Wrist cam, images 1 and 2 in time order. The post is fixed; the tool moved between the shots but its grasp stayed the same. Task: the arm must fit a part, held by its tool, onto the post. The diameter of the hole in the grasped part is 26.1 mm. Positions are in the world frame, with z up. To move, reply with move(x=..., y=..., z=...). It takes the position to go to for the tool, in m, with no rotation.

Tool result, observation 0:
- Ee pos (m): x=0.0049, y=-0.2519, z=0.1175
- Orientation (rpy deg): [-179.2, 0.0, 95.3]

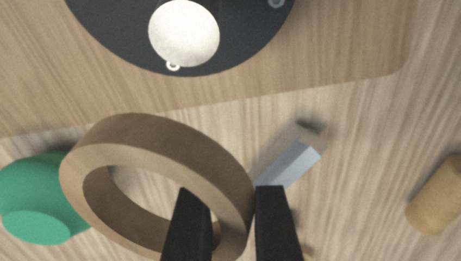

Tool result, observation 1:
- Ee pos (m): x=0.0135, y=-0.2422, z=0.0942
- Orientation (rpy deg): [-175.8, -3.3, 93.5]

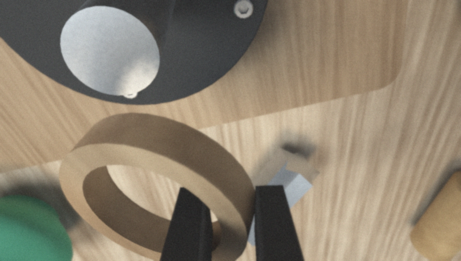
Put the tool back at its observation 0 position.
move(x=0.0049, y=-0.2519, z=0.1175)
